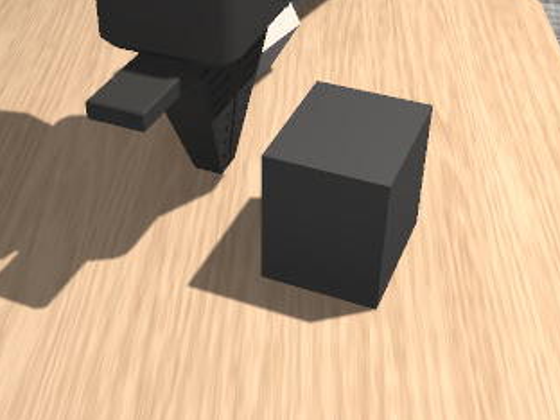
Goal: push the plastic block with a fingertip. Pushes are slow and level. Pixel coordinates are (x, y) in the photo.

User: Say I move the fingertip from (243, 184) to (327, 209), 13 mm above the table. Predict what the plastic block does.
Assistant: It slides along with almost no turn.
